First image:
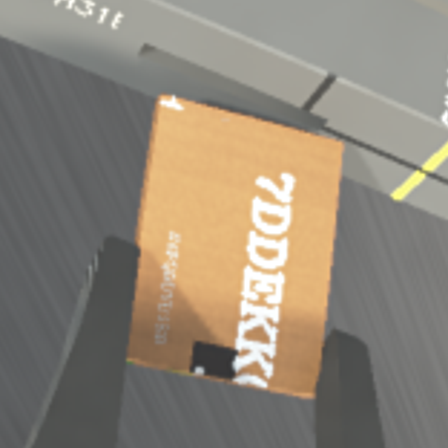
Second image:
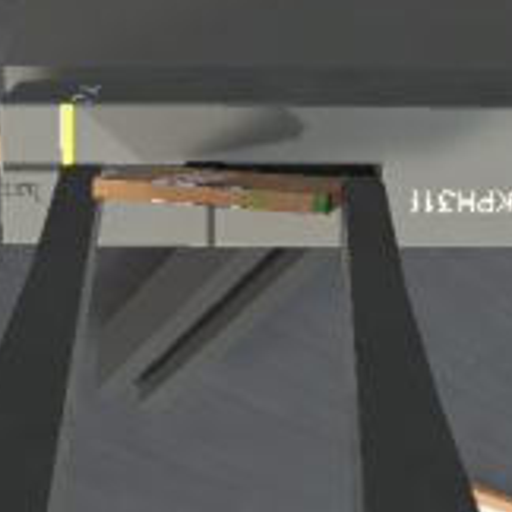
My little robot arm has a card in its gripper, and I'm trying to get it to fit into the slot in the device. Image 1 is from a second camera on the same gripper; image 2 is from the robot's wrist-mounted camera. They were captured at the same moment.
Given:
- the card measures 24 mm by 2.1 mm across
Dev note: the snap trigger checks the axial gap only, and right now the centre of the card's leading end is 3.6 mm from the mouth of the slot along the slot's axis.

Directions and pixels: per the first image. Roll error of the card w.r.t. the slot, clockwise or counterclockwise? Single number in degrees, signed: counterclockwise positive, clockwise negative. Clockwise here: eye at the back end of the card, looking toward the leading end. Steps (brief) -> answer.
Across its leading end, its midline runs from (159, 95) to (339, 143)
Matched to the slot, that would run from (157, 97) to (341, 142)
So it's rolled about 2° clockwise
So: -2

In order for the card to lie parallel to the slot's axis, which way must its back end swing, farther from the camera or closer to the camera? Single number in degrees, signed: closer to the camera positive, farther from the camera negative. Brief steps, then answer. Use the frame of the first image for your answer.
If it were straight, the card would be seen about 55° from end-on
It's seen about 68° from end-on
Its back end leans 68 - 55 = 13° farther from the camera, so its leading end points closer to the camera
So: 13

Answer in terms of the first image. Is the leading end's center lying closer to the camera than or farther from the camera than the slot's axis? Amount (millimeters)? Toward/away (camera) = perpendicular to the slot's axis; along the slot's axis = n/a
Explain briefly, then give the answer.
The first image: leading end at (251, 120), slot at (233, 87)
The second image: leading end at (258, 181), slot at (283, 173)
Let g be the gap along the axis, d the offset away from the first image's camera, and s the offset to the right in the first image
s ≈ 3.1 mm
In the first image it looks 3.2 mm out along the axis: 0.81 g + 0.59 d - 0.01 s = 3.2
In the second image it looks 0.6 mm out along the axis: 0.23 g - 0.97 d + 0.11 s = 0.6
Solving: g = 3.6 mm, d = 0.6 mm
So: Farther, 0.6 mm

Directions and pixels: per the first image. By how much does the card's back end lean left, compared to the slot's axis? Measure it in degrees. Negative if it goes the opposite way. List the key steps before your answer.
Leading end at (251, 120)
30 mm back along its center line: (221, 362)
If it were straight, that would be at (195, 339)
The difference has a component of 31.8 px right
At about 8.88 px/mm, that's 31.8 / 8.88 = 3.6 mm
Its back end leans asin(3.6 / 30) = 7° that way, so its leading end points left
So: -7
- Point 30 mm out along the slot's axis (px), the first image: (176, 300)
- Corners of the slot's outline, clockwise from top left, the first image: (144, 42), (328, 120), (319, 130), (137, 55)
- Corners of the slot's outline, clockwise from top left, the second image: (184, 161), (382, 163), (382, 185), (184, 184)
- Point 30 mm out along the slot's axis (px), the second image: (290, 239)
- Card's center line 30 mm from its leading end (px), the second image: (211, 194)
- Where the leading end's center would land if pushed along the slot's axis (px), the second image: (258, 174)
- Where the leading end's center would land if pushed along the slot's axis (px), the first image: (257, 96)
